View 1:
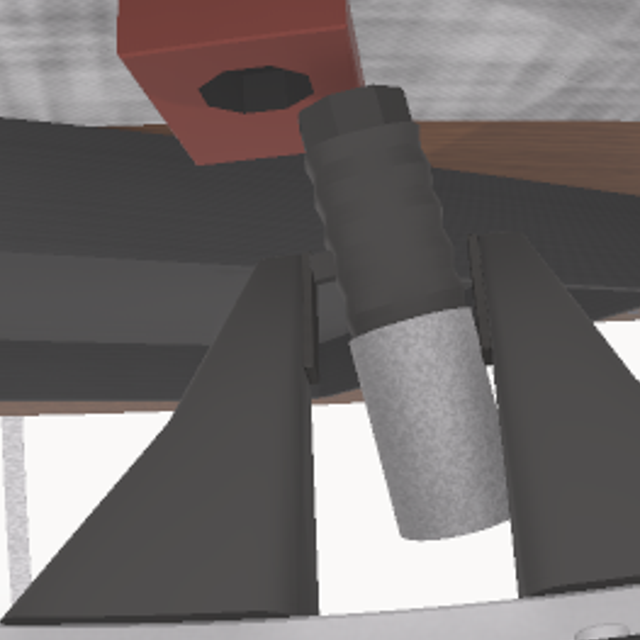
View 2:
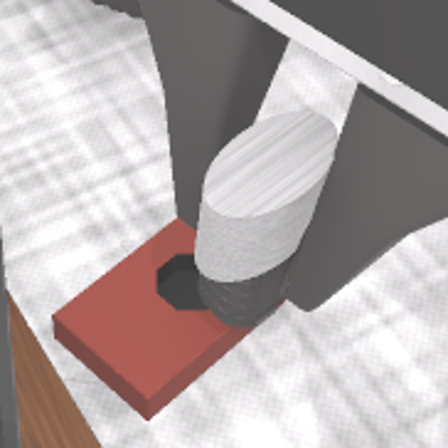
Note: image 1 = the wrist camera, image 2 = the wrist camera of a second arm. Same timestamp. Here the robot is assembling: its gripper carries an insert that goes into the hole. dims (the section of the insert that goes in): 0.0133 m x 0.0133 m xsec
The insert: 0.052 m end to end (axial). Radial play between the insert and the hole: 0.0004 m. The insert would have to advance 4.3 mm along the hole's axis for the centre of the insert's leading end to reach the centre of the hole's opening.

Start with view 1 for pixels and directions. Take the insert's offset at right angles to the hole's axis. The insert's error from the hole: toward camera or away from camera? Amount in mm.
Toward camera, 3.3 mm.
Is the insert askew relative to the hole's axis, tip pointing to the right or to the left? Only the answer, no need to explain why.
Left
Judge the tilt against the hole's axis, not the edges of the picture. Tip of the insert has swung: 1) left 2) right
1
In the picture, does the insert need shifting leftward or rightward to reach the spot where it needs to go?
It needs shifting leftward.
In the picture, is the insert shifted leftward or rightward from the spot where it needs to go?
It's shifted rightward.
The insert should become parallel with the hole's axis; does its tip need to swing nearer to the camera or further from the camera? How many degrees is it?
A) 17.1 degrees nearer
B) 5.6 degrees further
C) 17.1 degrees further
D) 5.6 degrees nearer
B
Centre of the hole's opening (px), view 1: [256, 90]
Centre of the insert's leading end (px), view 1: [349, 105]
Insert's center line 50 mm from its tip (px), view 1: [455, 502]
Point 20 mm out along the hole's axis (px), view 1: [265, 241]
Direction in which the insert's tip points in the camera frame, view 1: [-0.25, -0.96, 0.13]
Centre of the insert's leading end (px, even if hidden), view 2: [242, 297]
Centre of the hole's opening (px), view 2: [191, 281]
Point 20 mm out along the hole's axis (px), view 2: [193, 219]
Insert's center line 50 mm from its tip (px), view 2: [270, 169]
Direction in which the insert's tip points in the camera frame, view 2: [-0.03, 0.51, 0.86]
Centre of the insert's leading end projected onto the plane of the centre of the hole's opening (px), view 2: [241, 310]
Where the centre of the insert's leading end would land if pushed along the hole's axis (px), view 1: [346, 73]
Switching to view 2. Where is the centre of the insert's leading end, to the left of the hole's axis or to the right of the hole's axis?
Right
